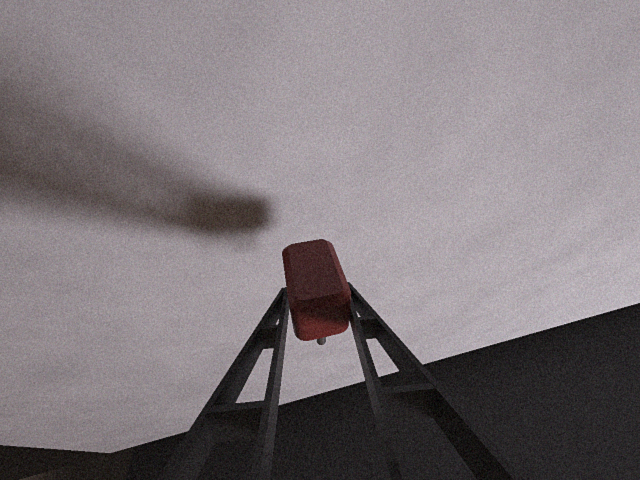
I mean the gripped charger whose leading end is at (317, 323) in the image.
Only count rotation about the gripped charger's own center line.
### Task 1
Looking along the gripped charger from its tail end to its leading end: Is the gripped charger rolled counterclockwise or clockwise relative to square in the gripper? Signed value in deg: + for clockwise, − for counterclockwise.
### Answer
-8

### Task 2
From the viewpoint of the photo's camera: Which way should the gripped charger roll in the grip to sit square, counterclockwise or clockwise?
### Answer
clockwise

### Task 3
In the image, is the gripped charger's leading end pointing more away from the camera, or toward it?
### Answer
away

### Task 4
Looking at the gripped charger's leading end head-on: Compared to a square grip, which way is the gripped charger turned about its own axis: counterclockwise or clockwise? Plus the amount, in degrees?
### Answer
8° clockwise

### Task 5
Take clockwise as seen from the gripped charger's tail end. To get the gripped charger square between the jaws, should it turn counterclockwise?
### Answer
no
